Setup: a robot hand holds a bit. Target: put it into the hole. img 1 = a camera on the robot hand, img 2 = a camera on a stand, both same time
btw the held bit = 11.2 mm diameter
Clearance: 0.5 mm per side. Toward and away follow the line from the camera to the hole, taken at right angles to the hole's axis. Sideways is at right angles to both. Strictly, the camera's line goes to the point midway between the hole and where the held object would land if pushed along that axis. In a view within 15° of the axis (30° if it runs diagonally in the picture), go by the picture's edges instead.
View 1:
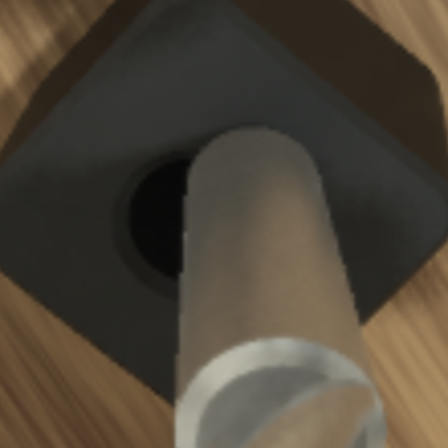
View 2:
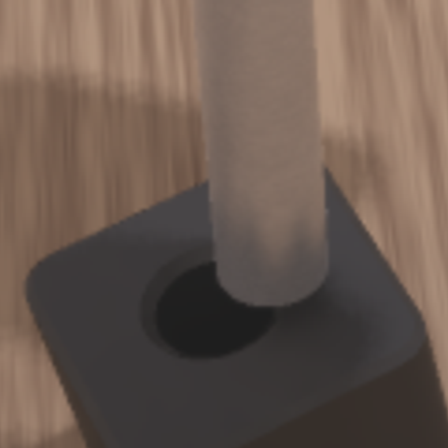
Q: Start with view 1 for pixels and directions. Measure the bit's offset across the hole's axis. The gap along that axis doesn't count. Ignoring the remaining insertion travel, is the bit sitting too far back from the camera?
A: No.

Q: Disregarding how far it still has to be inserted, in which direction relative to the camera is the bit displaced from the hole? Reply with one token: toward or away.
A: toward

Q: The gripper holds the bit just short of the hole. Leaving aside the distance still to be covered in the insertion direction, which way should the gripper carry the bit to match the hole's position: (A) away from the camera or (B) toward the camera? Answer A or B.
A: A

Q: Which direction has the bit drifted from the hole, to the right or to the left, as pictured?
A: It has drifted to the right.

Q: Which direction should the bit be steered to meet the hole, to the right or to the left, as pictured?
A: It should be steered to the left.

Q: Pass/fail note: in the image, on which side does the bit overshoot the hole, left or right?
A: Right

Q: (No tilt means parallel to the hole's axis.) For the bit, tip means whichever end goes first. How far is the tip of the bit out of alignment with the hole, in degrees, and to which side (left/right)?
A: 3 degrees, left

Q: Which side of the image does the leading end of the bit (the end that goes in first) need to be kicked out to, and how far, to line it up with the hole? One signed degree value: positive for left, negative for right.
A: -3°

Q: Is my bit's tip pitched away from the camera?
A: Yes.
